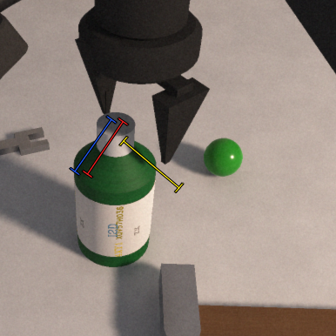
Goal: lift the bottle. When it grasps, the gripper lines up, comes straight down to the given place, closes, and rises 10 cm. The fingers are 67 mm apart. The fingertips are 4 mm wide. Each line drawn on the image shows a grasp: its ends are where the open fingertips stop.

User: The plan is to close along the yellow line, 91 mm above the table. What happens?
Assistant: A finger hits the bottle on the way in.
